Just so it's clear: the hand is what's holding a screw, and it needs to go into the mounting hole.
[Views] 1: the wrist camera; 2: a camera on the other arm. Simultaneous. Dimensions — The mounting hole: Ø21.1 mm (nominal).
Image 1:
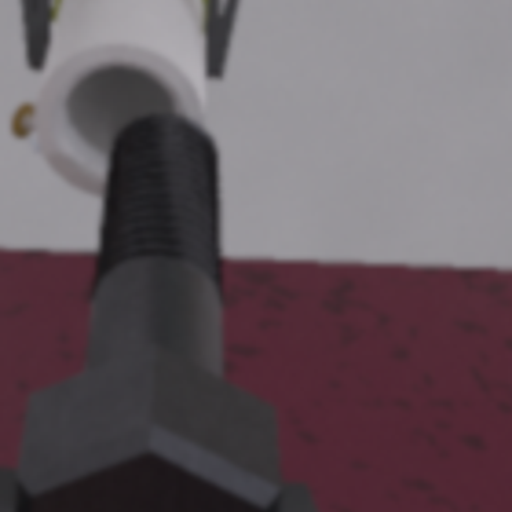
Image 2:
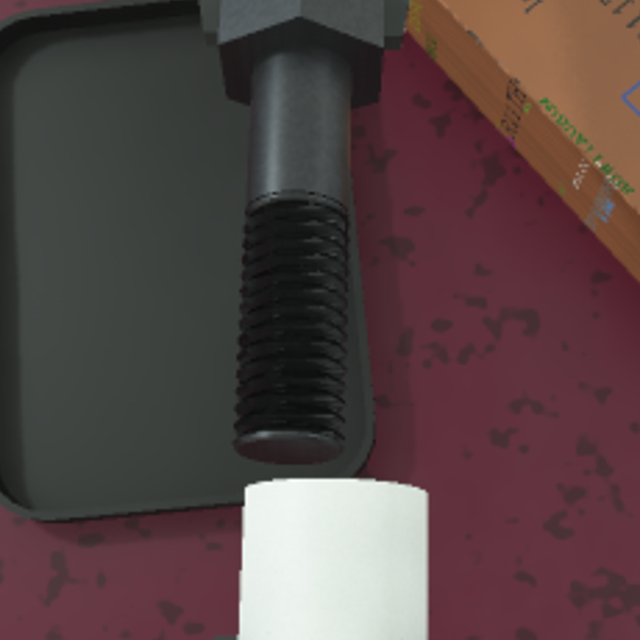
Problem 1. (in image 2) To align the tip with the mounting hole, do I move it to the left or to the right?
Right
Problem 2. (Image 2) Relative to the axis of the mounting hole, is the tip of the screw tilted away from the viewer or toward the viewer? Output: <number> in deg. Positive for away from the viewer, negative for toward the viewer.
-4
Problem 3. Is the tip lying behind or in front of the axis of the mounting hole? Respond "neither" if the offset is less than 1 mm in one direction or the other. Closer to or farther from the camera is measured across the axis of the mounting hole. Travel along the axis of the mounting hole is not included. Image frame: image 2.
Behind
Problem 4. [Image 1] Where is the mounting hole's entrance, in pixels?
(119,123)
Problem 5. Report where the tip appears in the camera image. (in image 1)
(163,158)
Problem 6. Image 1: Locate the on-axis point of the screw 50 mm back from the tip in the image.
(155,331)
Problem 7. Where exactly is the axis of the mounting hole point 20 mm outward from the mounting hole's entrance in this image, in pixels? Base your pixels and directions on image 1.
(112,173)
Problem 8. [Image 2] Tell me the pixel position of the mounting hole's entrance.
(335,493)
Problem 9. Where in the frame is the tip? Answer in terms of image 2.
(288,452)
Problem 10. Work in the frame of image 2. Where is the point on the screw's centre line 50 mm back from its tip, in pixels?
(297,195)
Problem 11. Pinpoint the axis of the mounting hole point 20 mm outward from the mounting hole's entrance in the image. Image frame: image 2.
(338,379)
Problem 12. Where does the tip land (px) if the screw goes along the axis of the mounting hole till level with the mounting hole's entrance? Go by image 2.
(287,494)
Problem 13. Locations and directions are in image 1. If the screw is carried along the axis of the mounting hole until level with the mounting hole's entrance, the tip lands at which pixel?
(164,140)
